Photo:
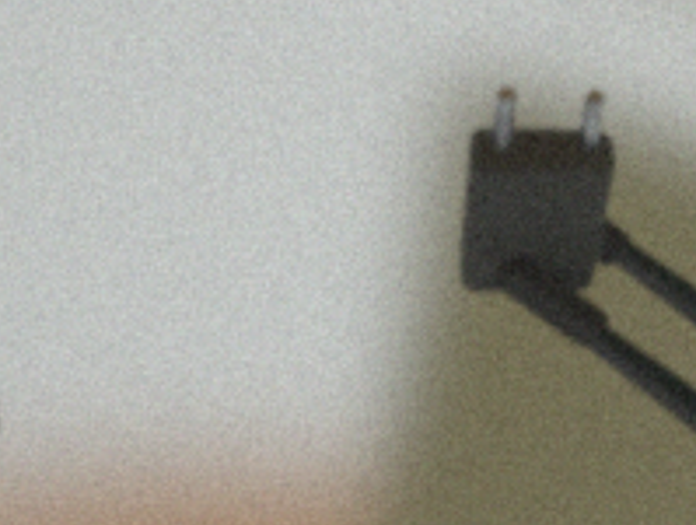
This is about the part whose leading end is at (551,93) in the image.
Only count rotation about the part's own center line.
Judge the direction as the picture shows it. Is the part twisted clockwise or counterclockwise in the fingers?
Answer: Counterclockwise
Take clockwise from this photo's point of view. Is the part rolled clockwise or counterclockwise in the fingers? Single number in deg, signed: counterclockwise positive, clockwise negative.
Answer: 18
